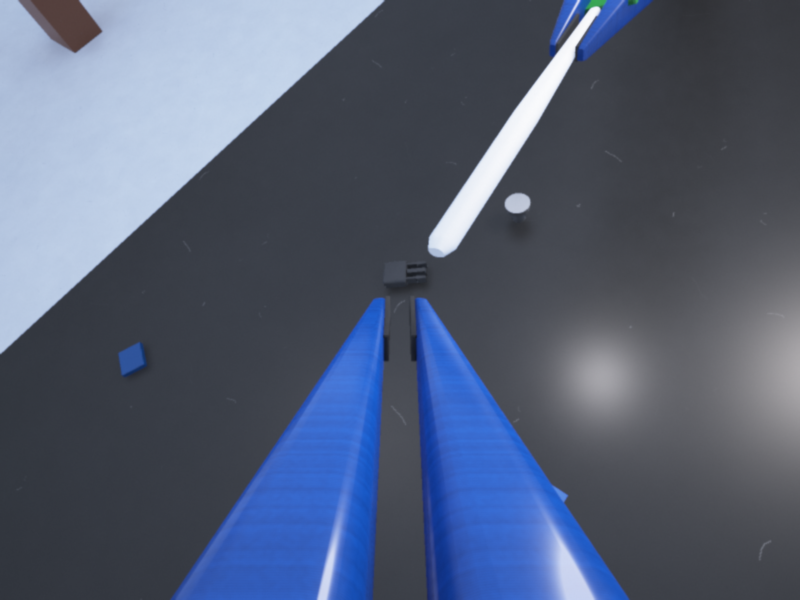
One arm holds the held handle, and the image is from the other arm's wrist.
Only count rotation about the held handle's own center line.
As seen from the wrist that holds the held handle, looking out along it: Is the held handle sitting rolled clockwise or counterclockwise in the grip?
clockwise
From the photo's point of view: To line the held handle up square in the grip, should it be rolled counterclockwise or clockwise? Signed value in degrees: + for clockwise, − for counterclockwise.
21
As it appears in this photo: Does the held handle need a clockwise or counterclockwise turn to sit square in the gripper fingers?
clockwise
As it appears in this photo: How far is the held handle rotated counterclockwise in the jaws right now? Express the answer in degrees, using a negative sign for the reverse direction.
21
